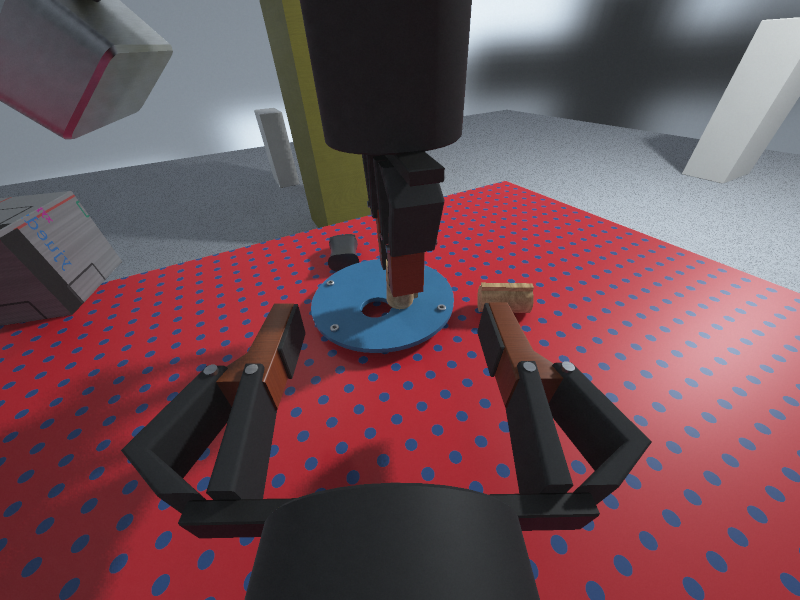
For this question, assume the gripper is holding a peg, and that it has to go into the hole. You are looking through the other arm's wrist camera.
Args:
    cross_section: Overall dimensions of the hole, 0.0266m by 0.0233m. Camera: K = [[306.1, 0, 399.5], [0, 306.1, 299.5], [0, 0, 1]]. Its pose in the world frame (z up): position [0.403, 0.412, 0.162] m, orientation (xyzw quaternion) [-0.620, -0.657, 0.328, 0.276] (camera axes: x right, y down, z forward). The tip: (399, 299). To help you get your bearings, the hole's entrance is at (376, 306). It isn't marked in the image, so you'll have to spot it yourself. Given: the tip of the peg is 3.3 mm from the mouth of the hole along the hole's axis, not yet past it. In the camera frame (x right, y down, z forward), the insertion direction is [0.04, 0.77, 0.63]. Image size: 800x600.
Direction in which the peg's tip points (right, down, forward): [-0.02, 0.66, 0.75]
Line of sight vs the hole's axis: 50°
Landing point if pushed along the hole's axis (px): (400, 302)
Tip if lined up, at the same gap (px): (375, 303)
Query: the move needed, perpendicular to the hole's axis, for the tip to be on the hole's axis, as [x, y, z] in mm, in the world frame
[6.0, -17.9, 0.0]
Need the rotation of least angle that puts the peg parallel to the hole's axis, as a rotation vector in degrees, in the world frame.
[4, -9, 0]
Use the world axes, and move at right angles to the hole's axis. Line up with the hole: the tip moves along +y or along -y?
-y
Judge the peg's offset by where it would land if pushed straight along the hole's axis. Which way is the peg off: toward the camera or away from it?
Away from the camera, 2.9 mm.
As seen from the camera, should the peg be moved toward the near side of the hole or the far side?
near
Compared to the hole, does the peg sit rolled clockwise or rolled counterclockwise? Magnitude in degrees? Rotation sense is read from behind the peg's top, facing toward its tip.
4° counterclockwise
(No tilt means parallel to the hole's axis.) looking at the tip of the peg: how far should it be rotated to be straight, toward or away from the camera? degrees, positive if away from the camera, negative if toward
-9°
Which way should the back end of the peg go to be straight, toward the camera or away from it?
Away from the camera, by 9°.
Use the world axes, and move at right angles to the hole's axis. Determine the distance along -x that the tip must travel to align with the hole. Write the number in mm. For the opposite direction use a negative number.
-6.0
